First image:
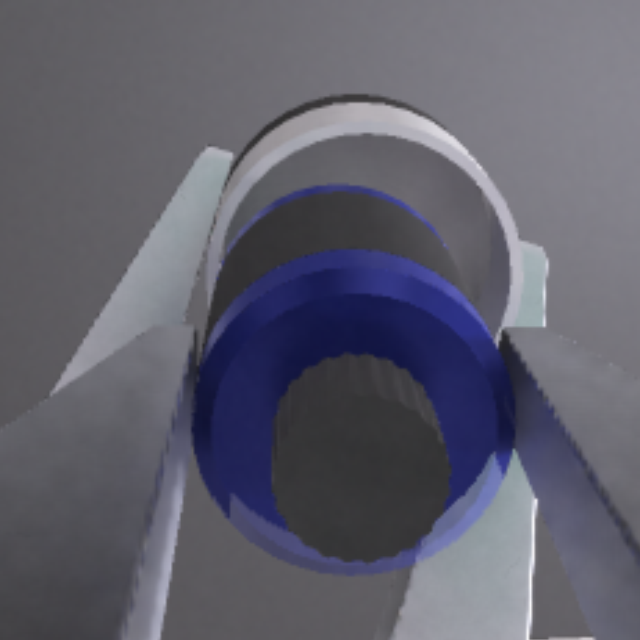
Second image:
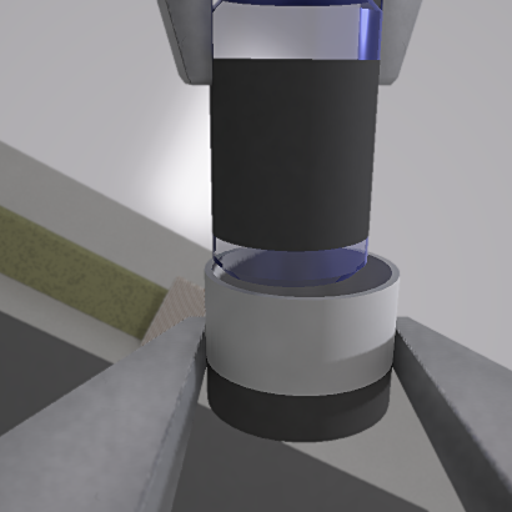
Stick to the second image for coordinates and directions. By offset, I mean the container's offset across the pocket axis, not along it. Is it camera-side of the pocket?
Yes.

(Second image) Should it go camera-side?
No.

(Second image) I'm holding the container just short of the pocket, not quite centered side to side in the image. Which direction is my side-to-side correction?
Rightward.

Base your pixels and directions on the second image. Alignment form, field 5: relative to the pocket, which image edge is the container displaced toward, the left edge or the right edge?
Left edge

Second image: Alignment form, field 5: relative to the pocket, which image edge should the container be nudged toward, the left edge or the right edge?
Right edge
